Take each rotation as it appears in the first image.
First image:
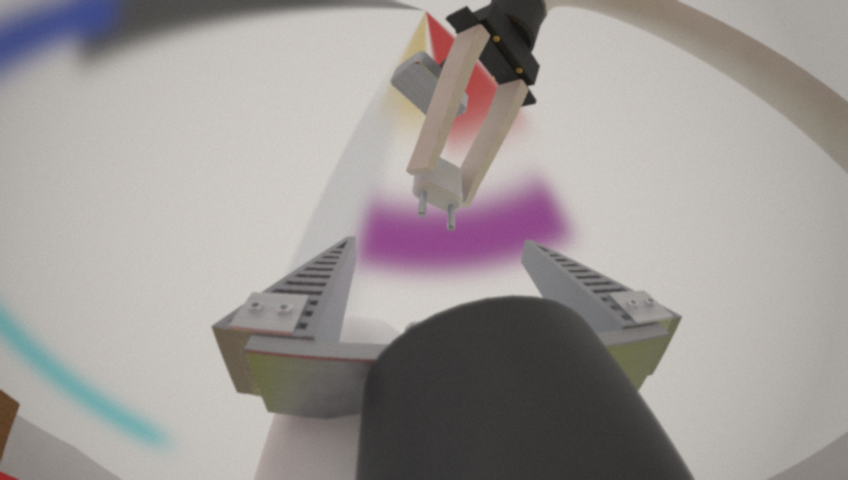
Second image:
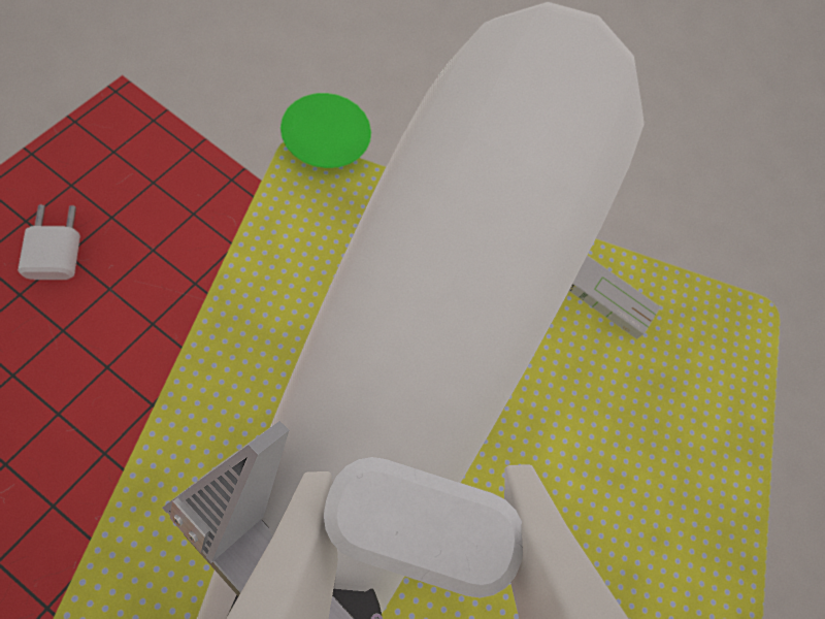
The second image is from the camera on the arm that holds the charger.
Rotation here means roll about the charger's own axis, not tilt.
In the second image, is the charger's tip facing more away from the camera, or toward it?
Away
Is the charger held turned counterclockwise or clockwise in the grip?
Counterclockwise
